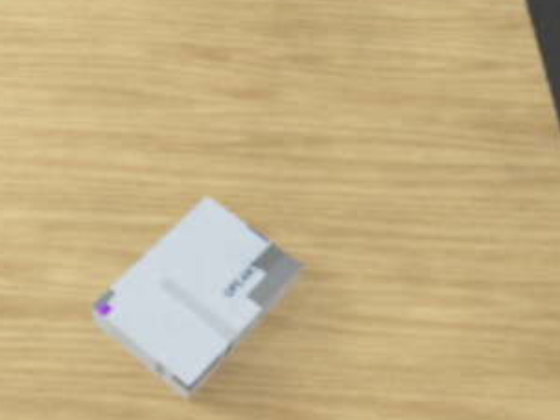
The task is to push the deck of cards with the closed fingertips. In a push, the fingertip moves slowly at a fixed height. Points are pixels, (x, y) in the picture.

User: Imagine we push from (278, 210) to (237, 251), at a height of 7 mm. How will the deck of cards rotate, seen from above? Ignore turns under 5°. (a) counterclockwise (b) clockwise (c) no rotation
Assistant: c
